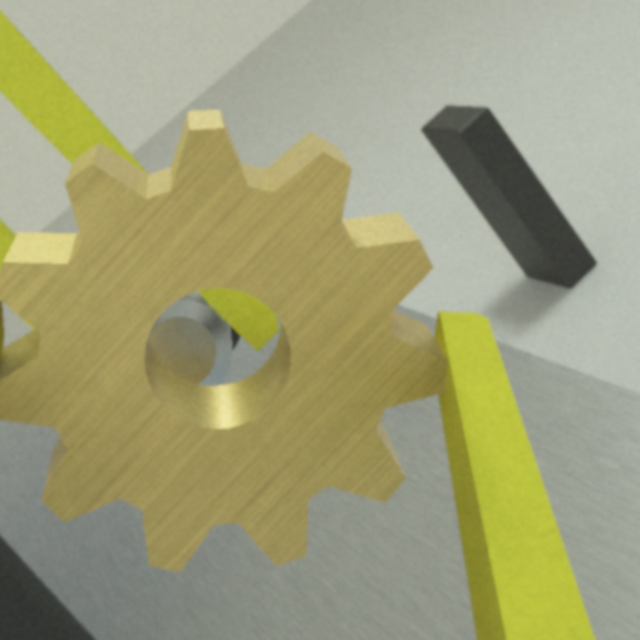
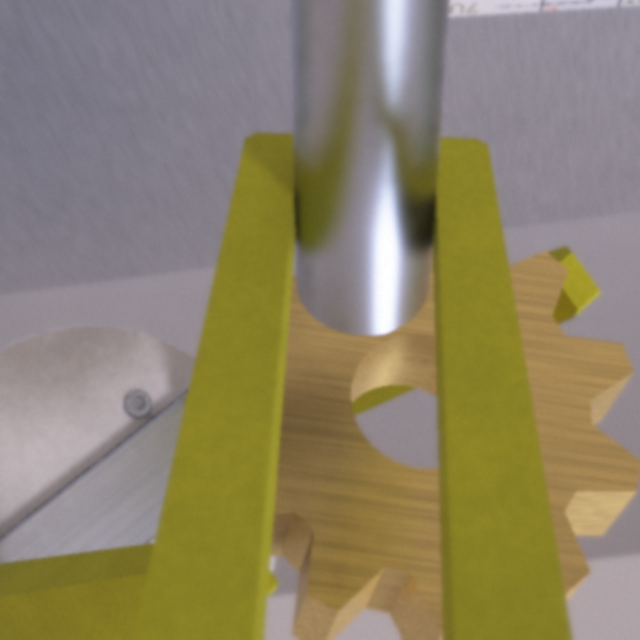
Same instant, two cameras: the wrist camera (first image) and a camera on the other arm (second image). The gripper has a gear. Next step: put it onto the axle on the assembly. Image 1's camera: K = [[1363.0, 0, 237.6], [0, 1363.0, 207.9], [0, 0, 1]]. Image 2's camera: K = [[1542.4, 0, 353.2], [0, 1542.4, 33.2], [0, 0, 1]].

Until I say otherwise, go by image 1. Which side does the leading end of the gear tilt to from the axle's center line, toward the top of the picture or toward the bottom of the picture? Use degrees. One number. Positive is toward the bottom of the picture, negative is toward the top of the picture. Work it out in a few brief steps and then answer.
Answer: Leading end at [214, 322]
10 mm back along its center line: [217, 351]
If it were straight, that would be at [213, 329]
The difference has a component of 22.5 px toward the bottom of the picture
At about 10.22 px/mm, that's 22.5 / 10.22 = 2.2 mm
Its rear end leans asin(2.2 / 10) = 13° that way, so its leading end points toward the top of the picture
Answer: -13
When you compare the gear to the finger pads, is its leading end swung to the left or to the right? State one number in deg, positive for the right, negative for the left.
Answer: -2
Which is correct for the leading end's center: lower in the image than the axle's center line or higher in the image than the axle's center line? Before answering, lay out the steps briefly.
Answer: Leading end at [214, 322], axle at [180, 352]
Gap along the axis ≈ 15.7 mm
Pushed straight on, it lands at [214, 312]
Its miss has a component of 40.1 px toward the top of the picture
Scale that way ≈ 8.58 px/mm
Offset = 40.1 / 8.58 = 4.7 mm
Answer: Higher
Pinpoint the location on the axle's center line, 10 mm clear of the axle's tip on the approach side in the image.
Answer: [177, 361]
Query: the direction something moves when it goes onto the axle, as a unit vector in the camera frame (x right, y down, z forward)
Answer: [-0.01, 0.01, 1.00]
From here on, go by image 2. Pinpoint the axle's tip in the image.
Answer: [362, 293]
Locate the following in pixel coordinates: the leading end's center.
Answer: [422, 399]
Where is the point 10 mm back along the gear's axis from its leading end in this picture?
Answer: [405, 438]
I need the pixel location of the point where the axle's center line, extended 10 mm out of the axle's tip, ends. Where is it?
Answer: [360, 358]
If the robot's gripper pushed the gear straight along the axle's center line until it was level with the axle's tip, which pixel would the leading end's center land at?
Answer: [429, 299]
